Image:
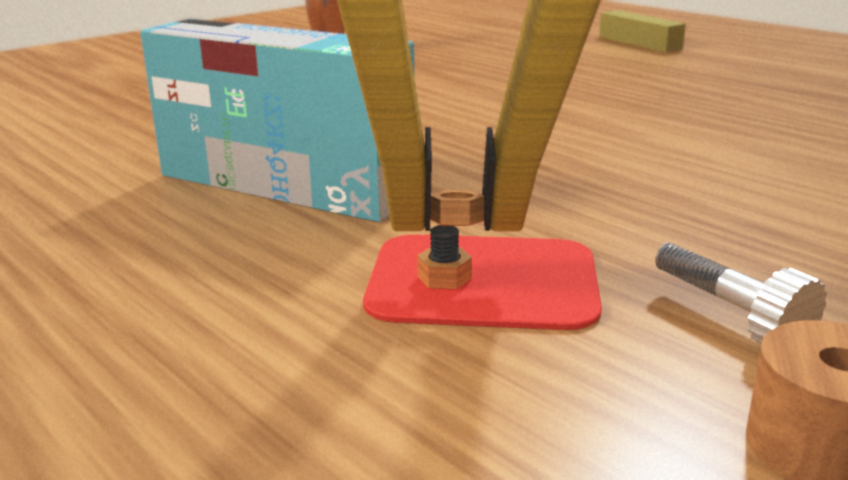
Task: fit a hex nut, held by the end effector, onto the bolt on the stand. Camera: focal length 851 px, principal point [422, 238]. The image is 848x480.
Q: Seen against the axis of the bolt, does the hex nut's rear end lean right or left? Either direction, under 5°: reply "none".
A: none

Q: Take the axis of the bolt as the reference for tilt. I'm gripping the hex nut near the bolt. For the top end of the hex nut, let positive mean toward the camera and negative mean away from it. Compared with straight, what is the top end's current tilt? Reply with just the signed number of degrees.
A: -11

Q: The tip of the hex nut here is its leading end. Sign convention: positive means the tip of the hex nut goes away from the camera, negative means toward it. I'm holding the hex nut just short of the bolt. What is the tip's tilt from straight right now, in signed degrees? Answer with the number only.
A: -11

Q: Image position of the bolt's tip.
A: [444, 229]

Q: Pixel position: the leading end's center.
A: [456, 220]

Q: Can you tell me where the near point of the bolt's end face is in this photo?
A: [444, 235]

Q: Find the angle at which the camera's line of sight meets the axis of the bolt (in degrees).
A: 66°

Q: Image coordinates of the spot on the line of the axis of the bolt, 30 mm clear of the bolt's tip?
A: [444, 121]

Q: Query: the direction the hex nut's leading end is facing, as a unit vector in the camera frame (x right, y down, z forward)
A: [0.00, 0.97, 0.24]

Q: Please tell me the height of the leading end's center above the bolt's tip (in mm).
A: 2.7 mm

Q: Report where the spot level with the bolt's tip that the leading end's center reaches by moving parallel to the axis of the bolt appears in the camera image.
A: [456, 229]
